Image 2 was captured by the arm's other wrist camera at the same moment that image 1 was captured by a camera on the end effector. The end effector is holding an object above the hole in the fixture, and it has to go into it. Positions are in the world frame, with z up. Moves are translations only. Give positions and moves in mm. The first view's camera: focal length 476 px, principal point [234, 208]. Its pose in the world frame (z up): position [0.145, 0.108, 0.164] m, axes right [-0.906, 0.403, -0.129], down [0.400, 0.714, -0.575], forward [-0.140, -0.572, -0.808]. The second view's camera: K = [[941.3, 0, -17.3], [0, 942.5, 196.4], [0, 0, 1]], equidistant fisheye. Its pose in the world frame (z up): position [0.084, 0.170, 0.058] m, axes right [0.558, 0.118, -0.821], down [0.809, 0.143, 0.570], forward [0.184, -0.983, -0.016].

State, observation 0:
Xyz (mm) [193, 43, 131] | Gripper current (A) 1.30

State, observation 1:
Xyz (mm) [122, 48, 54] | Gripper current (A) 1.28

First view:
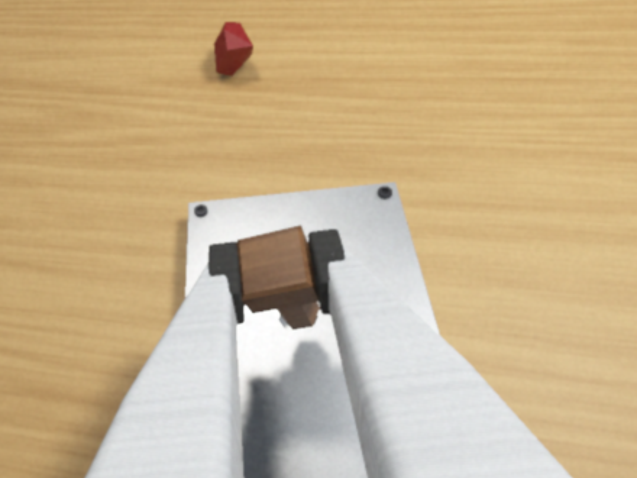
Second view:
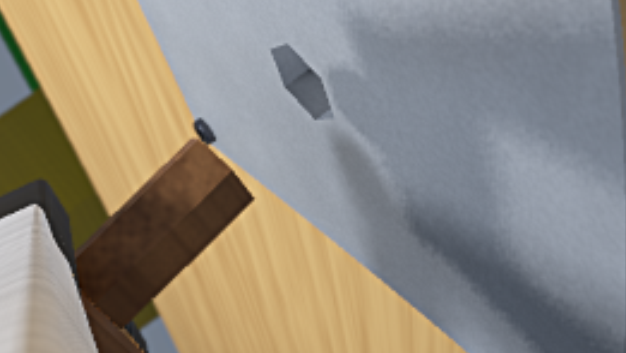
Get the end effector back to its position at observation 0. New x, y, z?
[193, 43, 131]
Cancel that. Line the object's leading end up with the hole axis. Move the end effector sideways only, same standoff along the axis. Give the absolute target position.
[120, 43, 54]
